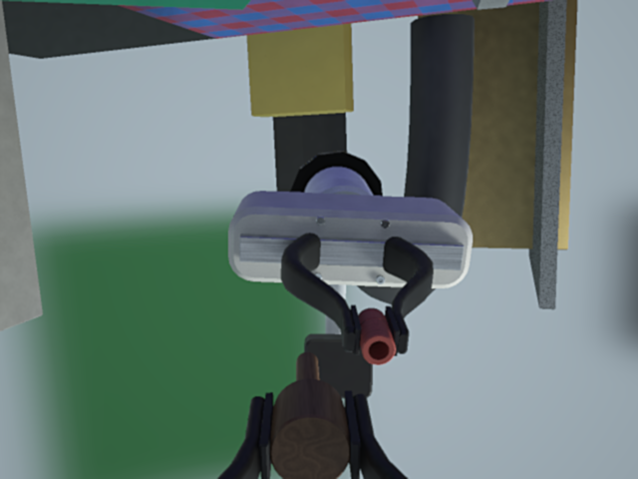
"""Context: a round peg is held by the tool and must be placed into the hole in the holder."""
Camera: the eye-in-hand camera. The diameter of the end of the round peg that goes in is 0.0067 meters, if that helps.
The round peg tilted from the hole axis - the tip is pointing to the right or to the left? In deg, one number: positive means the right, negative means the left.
-1
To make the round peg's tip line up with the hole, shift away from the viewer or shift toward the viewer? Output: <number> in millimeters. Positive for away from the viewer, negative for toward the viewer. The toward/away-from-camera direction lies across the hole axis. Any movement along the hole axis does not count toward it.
+6.2
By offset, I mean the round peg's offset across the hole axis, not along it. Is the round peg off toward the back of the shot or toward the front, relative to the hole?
Toward the front
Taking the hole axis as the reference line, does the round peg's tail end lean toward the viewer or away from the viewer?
Toward
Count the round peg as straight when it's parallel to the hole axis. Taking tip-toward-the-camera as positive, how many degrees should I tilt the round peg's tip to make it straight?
5 degrees
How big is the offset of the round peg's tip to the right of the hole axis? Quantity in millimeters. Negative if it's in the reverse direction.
-23.6
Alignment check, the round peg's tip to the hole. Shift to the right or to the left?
Right
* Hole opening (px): (378, 350)
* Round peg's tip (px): (307, 362)
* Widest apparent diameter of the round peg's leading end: 21 px
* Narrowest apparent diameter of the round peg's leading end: 20 px
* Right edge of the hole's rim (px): (389, 349)
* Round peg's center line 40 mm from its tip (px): (309, 429)
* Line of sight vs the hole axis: 29°
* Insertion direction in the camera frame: [-0.02, -0.28, 0.96]
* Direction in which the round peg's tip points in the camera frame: [-0.03, -0.19, 0.98]
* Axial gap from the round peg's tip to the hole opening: 12.2 mm
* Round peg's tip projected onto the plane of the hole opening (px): (306, 344)
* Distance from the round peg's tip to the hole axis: 24.4 mm
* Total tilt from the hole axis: 5°
